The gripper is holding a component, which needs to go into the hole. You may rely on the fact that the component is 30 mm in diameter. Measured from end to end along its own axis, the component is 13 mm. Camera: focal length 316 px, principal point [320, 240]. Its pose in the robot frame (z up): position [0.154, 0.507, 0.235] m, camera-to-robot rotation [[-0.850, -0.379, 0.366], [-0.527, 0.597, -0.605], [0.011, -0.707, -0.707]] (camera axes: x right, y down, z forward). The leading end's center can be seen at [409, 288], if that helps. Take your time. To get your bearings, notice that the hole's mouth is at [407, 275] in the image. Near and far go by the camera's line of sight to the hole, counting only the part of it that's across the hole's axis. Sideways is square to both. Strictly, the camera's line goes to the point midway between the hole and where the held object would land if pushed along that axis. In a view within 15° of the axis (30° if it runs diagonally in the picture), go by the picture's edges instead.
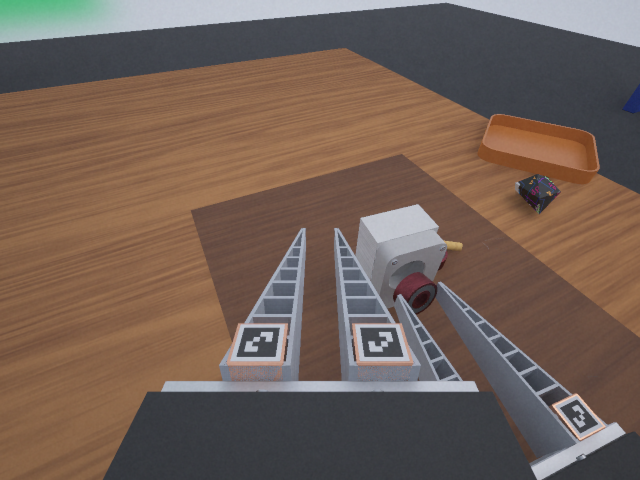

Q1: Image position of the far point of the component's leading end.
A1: [415, 297]
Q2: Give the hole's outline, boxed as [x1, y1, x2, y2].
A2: [389, 261, 424, 288]
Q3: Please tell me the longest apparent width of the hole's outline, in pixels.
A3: 40 px
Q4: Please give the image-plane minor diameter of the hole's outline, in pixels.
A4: 19 px
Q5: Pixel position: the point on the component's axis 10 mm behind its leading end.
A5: [418, 297]
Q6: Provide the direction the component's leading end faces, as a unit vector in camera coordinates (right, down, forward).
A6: [-0.45, -0.50, 0.74]
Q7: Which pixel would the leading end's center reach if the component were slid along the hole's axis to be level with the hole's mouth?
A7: [400, 276]
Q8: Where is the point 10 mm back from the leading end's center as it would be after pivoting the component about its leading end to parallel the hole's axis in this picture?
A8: [416, 299]
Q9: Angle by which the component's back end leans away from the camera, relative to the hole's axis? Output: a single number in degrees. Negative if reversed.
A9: -5.3
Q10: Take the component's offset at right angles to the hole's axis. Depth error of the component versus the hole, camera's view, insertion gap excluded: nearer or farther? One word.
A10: nearer
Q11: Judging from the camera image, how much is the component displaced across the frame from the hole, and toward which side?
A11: 4 mm toward the left
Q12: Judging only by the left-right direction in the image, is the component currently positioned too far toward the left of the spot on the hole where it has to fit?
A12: Yes
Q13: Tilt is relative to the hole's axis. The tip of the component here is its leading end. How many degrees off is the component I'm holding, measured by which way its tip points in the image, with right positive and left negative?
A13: -11.2°
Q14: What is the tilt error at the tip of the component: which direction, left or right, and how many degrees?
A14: Left, 11.2°
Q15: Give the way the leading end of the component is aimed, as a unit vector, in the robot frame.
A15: [0.84, -0.51, -0.18]
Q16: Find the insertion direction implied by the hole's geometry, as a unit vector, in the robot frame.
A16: [0.78, -0.62, 0.00]
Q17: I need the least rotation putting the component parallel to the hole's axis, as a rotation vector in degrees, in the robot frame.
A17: [-6, -8, -7]
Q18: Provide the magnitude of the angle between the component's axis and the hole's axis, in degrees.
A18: 12.4°
